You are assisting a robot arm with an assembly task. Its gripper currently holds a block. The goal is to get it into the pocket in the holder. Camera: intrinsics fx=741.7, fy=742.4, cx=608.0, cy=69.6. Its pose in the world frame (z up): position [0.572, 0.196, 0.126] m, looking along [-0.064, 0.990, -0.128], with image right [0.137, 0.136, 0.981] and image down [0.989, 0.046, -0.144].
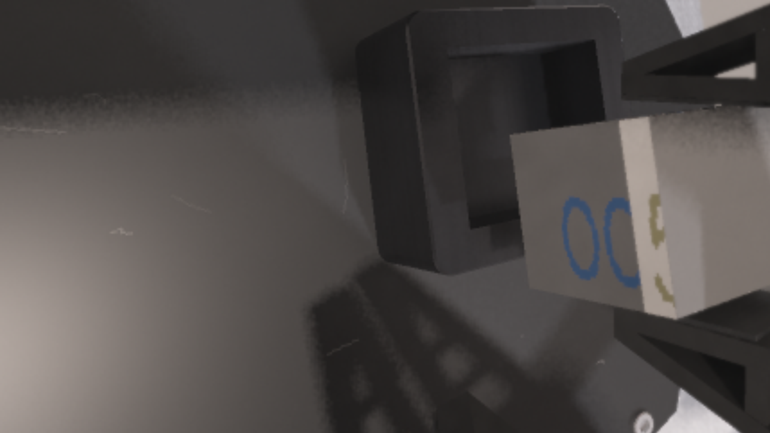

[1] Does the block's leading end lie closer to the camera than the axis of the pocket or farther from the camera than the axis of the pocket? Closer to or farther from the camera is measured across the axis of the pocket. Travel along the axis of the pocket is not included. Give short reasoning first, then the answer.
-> Leading end at (582,197), pocket at (537,127)
Gap along the axis ≈ 17.3 mm
Pushed straight in, it lands at (520,196)
Its miss has a component of 20.4 px closer to the camera
Scale that way ≈ 5.59 px/mm
Offset = 20.4 / 5.59 = 3.6 mm
Answer: Closer
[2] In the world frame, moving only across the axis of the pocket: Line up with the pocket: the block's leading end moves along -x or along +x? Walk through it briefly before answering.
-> Move down in the image ≈ -10.6 mm, along [1.00, -0.06, -0.06]
Move farther from the camera ≈ 3.7 mm, along [0.09, 0.69, 0.72]
x: -10.6 × 1.0 + 3.7 × 0.09 = -10.3 mm
Answer: -x
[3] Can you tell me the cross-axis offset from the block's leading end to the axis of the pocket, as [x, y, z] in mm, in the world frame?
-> [-10.3, 3.1, 3.3]
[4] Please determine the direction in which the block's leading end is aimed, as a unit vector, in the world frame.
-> [0.00, 0.72, -0.69]
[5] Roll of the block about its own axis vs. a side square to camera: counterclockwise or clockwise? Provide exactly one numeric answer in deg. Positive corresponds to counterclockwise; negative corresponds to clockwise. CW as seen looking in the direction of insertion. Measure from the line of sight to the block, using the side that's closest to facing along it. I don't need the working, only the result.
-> 10
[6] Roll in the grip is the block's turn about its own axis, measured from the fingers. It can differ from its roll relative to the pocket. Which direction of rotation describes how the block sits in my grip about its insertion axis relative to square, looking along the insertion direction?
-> Counterclockwise
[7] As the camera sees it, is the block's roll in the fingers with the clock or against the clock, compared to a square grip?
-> against the clock
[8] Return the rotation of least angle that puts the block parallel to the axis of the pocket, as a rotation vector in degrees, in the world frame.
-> [0, 0, 0]
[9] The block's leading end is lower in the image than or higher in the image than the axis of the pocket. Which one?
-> Lower
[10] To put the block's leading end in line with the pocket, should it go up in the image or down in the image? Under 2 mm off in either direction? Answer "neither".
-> Up
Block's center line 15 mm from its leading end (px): (651,198)
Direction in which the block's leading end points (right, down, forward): [-0.58, 0.13, 0.80]
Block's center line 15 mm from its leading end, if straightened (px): (651,198)
